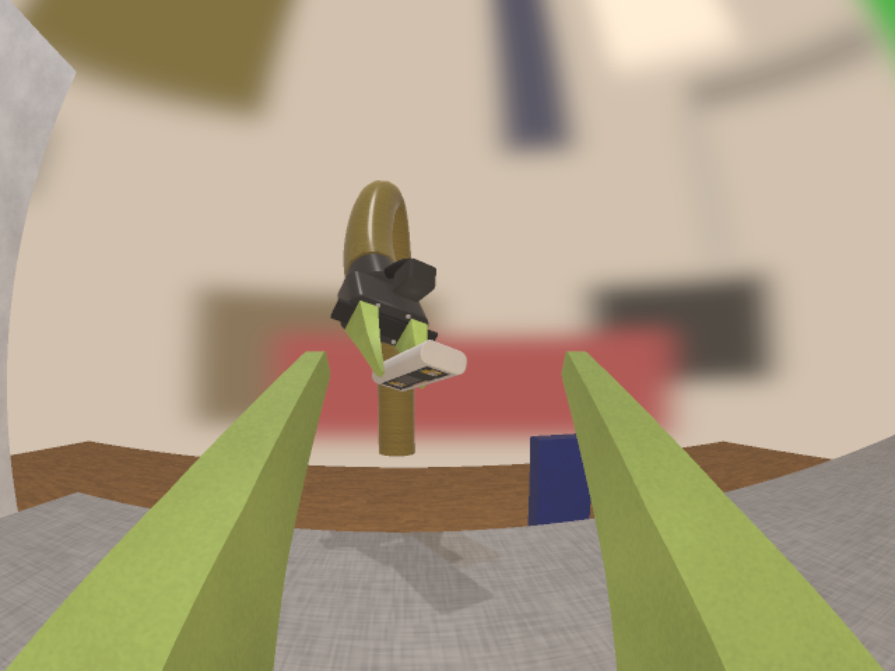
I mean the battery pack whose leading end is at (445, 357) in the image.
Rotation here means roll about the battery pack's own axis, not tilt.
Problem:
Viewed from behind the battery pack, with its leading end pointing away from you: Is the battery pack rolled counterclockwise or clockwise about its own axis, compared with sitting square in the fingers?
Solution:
Counterclockwise
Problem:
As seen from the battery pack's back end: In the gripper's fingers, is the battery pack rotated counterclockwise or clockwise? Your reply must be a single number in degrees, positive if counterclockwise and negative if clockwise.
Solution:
4
